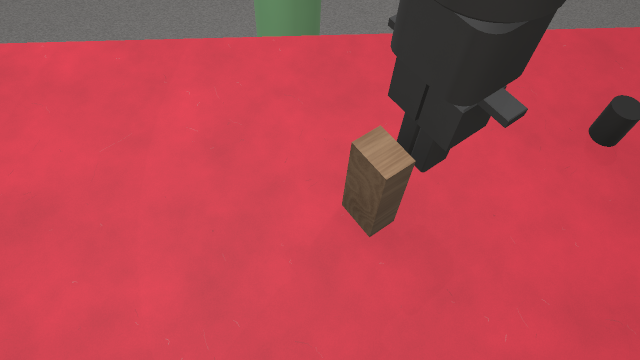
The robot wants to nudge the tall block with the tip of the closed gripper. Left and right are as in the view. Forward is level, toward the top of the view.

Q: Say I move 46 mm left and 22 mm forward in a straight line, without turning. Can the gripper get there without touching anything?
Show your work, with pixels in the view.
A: Path of the gripper's tip: (420, 151) to (349, 122)
Height above the table: 57 mm to 57 mm
After 22 mm, a finger hits the tall block at (383, 128).
Answer: No.
